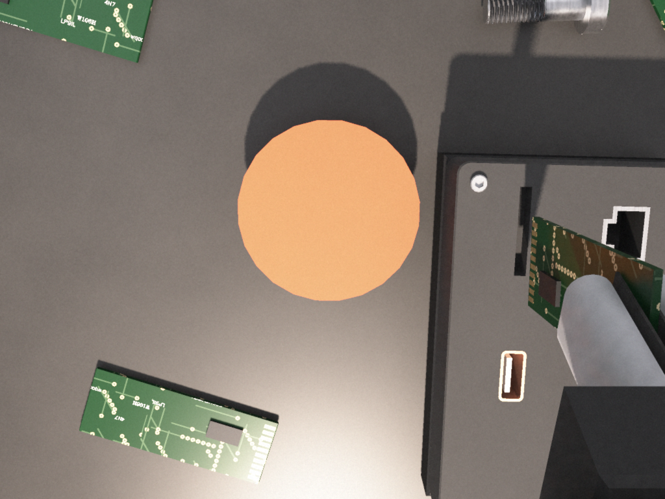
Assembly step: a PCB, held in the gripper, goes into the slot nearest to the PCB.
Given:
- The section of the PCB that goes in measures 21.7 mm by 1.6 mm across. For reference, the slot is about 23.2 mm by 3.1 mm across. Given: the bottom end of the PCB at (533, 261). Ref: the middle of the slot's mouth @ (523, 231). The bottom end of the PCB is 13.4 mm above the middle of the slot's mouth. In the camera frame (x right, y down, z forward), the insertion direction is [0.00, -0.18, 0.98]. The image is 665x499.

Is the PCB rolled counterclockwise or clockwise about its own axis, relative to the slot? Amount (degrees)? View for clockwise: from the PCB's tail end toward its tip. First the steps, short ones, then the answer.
Across its tip, its midline runs from (530, 305) to (535, 216)
Matched to the slot, that would run from (529, 305) to (536, 216)
So it's rolled about 1° counterclockwise
Answer: Counterclockwise, 1°
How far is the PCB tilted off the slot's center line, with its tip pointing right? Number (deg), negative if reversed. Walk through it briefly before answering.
Tip at (533, 261)
20 mm back along its center line: (563, 280)
If it were straight, that would be at (558, 279)
The difference has a component of 5.0 px right
At about 4.69 px/mm, that's 5.0 / 4.69 = 1.1 mm
Its tail end leans asin(1.1 / 20) = 3° that way, so its tip points left
Answer: -3
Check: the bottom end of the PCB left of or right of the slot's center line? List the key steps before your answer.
Tip at (533, 261), slot at (523, 231)
Gap along the axis ≈ 13.4 mm
Pushed straight in, it lands at (519, 251)
Its miss has a component of 3.0 px left
Scale that way ≈ 3.88 px/mm
Offset = 3.0 / 3.88 = 0.8 mm
Answer: Left
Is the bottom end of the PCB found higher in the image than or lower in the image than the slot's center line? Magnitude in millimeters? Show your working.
Tip at (533, 261), slot at (523, 231)
Gap along the axis ≈ 13.4 mm
Pushed straight in, it lands at (519, 251)
Its miss has a component of 19.3 px down in the image
Scale that way ≈ 3.83 px/mm
Offset = 19.3 / 3.83 = 5.0 mm
Answer: Lower, 5.0 mm
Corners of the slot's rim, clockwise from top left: (520, 186), (532, 186), (525, 276), (513, 275)
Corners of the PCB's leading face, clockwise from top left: (532, 216), (538, 216), (534, 305), (527, 305)
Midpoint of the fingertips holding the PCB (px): (616, 309)
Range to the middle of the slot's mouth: 19.4 cm
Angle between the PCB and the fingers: 21°
